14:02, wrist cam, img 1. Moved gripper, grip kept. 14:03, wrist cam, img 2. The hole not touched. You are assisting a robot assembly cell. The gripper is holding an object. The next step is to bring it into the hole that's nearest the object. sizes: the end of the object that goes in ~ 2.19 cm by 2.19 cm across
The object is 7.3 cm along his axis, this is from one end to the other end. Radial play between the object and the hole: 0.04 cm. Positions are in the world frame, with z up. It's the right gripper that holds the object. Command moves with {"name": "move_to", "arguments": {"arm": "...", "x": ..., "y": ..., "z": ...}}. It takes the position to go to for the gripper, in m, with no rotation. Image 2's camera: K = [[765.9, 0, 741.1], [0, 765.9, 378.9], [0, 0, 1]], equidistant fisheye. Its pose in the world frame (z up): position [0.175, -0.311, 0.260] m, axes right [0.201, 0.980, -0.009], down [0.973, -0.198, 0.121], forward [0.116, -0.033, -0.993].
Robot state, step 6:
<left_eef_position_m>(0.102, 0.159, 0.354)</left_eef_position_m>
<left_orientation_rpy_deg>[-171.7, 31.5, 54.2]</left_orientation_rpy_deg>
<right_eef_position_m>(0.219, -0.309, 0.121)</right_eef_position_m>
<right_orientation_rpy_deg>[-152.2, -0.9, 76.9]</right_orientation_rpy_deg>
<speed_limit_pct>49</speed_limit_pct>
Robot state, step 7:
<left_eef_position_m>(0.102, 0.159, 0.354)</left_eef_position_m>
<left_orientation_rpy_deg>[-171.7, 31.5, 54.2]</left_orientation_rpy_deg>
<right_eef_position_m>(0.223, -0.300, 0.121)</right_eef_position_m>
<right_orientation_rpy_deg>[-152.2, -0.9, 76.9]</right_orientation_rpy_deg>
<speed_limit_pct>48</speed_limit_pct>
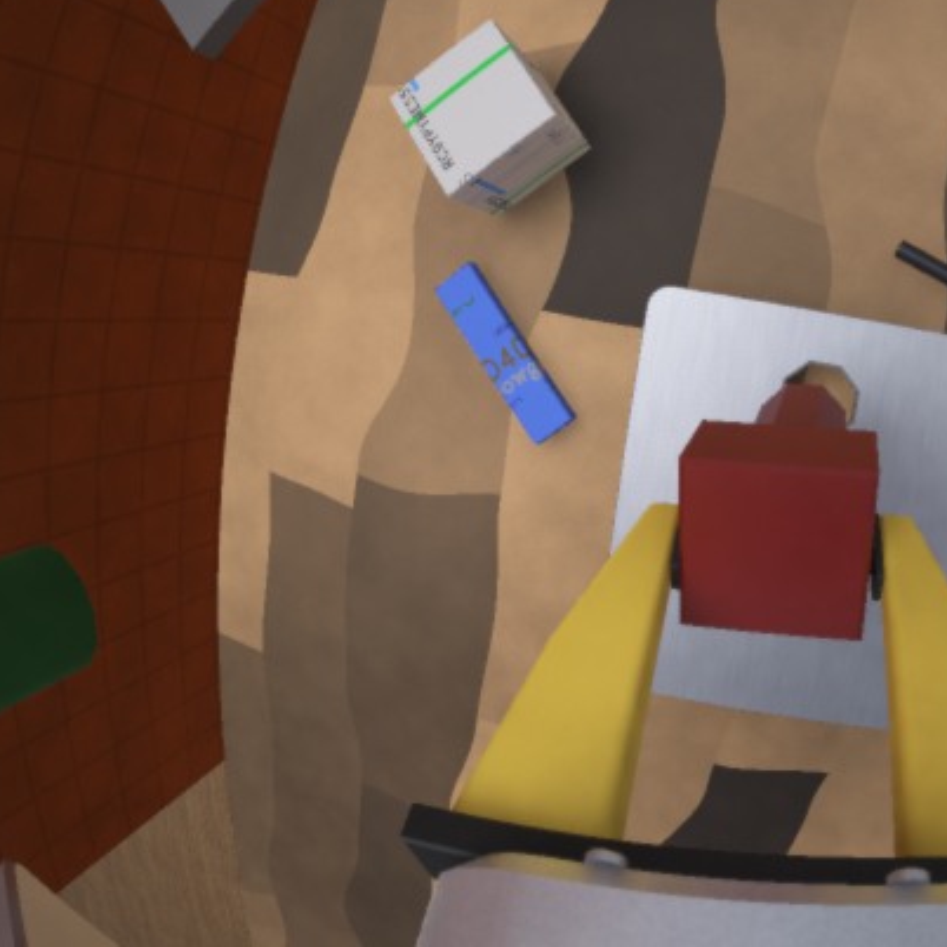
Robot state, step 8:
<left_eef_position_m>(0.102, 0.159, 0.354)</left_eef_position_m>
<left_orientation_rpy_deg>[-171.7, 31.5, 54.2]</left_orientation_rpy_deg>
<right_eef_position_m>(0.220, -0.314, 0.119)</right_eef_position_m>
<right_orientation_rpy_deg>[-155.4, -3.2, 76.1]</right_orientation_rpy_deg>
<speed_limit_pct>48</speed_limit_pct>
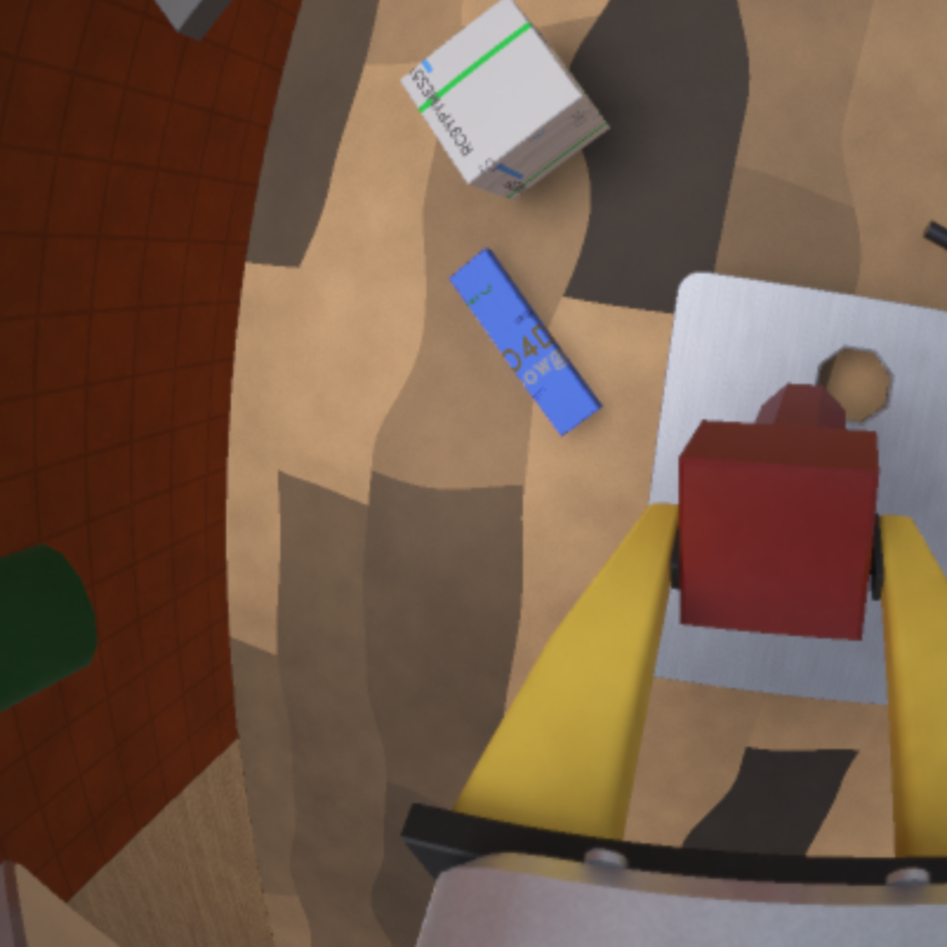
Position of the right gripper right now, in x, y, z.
(0.220, -0.314, 0.119)
